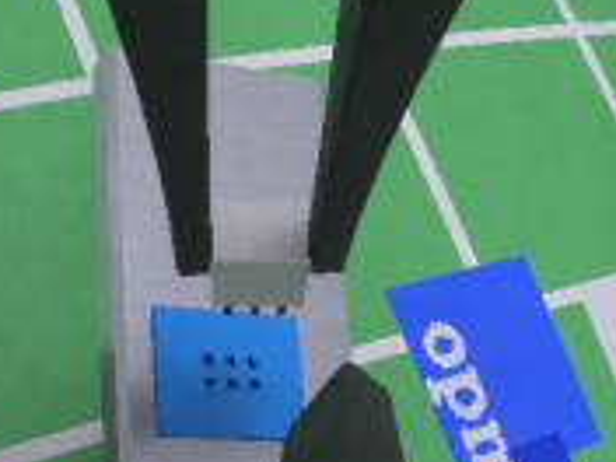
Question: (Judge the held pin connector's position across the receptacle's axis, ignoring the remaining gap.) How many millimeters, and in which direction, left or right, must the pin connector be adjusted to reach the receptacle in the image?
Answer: 5 mm, right
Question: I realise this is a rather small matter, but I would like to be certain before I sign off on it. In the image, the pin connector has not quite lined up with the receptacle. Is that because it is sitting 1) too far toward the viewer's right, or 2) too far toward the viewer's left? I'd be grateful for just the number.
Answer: 2
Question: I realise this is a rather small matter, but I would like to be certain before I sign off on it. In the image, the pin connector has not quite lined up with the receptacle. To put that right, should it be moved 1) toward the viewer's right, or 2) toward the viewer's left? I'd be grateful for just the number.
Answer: 1
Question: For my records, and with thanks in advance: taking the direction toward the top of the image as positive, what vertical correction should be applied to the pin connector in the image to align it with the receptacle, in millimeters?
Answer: -3 mm
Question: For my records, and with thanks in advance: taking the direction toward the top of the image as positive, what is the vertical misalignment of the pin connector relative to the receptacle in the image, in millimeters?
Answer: +3 mm
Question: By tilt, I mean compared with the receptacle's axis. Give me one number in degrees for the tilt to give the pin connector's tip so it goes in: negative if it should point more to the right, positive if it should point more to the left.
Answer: +21°
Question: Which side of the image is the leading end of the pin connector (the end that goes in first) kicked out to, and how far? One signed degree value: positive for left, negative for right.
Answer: -21°
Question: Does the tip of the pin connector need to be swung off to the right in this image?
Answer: No.
